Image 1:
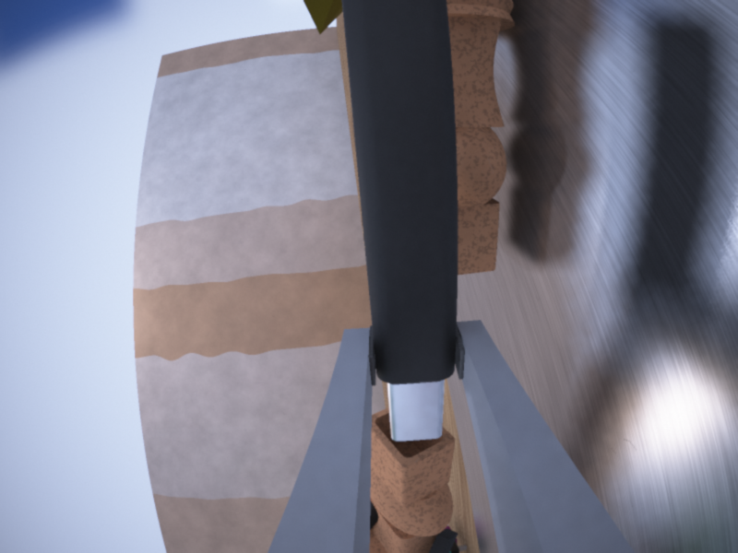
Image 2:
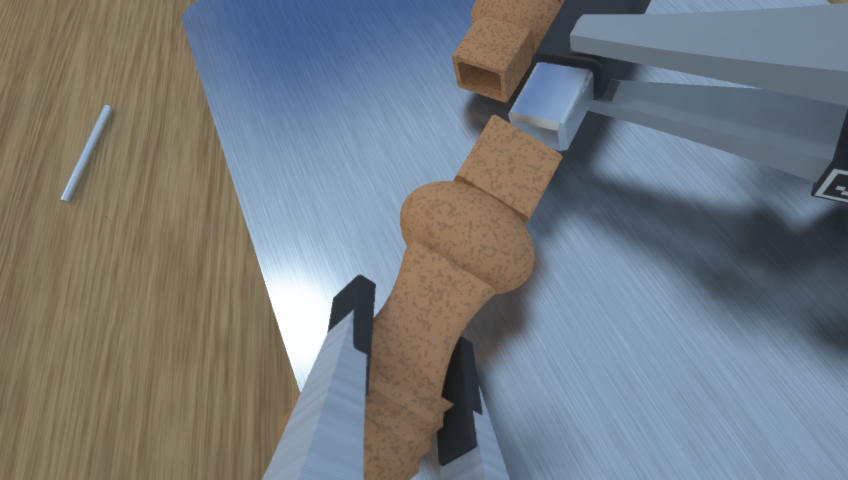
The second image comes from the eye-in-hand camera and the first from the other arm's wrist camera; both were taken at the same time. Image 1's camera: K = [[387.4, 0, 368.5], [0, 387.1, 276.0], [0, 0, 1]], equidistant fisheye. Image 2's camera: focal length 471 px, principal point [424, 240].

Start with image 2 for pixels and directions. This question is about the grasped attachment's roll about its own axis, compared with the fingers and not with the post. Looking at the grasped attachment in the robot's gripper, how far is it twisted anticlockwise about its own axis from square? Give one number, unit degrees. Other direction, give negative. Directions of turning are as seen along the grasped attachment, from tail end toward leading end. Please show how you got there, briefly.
Across its leading end, its midline runs from [484, 127] to [551, 167]
Square in the fingers, that would run from [492, 122] to [541, 171]
So it's rolled about 25° anticlockwise
So: 25

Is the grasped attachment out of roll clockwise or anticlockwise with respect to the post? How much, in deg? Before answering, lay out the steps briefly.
Across its leading end, its midline runs from [484, 127] to [551, 167]
Matched to the post, that would run from [484, 138] to [554, 157]
So it's rolled about 31° clockwise
So: 31° clockwise

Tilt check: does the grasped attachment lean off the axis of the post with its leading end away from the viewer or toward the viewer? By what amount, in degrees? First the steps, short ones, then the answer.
Leading end at [518, 147]
50 mm back along its center line: [447, 272]
If it were straight, that would be at [449, 273]
The difference has a component of 0.7 px toward the viewer
At about 0.66 px/mm, that's 0.7 / 0.66 = 1.1 mm
Its tail end leans asin(1.1 / 50) = 1° that way, so its leading end points away from the viewer
So: 1° away

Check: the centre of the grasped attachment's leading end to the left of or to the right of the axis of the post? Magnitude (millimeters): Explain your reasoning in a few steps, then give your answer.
Leading end at [518, 147], post at [535, 135]
Gap along the axis ≈ 7.5 mm
Pushed straight on, it lands at [527, 130]
Its miss has a component of 10.0 px to the left
Scale that way ≈ 2.91 px/mm
Offset = 10.0 / 2.91 = 3.4 mm
So: 3.4 mm left

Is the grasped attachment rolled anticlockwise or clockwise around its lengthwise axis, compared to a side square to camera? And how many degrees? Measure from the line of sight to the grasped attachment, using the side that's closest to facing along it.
5° clockwise

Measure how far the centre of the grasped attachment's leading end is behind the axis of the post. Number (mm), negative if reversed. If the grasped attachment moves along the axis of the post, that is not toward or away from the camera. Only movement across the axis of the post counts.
-0.7

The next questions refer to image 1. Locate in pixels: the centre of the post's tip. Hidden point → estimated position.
[414, 419]

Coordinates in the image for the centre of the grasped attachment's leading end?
[408, 429]

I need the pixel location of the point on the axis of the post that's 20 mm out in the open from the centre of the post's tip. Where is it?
[415, 458]

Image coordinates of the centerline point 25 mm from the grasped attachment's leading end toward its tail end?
[407, 472]

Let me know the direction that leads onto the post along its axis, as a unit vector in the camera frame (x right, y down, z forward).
[-0.08, -0.90, -0.42]

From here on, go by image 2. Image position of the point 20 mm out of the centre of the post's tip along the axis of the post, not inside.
[510, 182]

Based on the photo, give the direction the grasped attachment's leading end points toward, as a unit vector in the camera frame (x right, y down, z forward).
[0.49, -0.83, 0.26]

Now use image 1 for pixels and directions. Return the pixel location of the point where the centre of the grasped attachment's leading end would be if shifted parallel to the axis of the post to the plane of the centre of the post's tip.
[407, 414]

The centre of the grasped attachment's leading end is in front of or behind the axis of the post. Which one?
behind

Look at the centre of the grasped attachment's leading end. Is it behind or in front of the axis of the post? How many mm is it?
2.7 mm behind

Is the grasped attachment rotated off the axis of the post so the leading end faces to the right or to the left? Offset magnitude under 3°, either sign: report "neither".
neither
